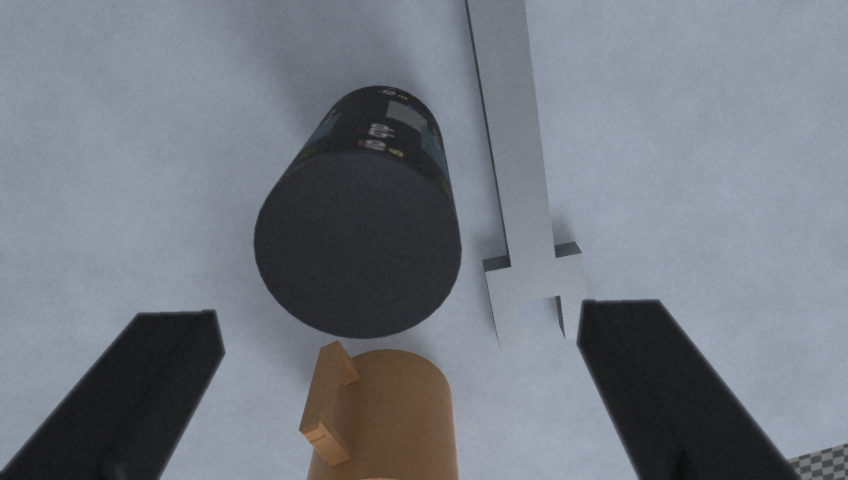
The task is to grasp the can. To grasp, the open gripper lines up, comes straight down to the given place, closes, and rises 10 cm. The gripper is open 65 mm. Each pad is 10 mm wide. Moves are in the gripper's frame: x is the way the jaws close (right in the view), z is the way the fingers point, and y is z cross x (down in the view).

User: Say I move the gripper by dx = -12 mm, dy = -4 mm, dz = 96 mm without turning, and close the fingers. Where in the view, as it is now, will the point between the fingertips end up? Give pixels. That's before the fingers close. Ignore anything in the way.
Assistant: [373, 154]

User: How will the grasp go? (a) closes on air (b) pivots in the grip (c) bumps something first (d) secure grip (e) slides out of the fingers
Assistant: e

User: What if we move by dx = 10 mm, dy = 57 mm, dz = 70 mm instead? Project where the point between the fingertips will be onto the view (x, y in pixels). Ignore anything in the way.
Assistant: [440, 344]

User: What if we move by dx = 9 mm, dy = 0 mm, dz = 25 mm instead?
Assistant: [440, 260]
